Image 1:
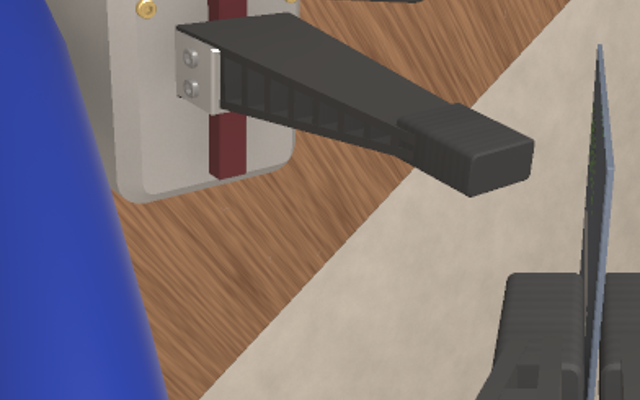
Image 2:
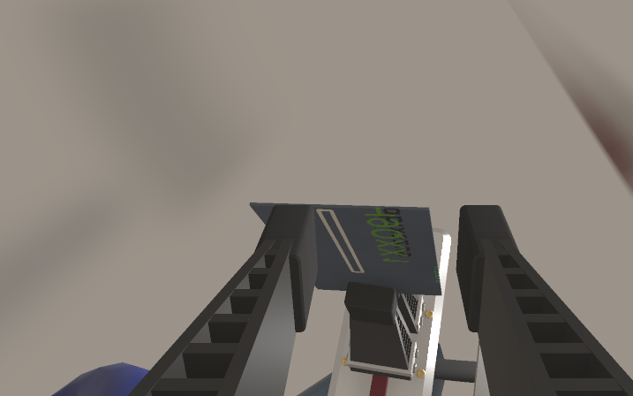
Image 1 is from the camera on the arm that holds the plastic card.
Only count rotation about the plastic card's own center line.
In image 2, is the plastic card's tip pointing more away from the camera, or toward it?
toward
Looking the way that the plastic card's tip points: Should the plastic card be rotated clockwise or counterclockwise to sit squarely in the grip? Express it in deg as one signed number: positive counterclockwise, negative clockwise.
+4.4
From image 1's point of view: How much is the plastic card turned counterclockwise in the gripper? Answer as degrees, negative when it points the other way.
-4.4
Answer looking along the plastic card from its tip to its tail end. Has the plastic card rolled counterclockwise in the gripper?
yes
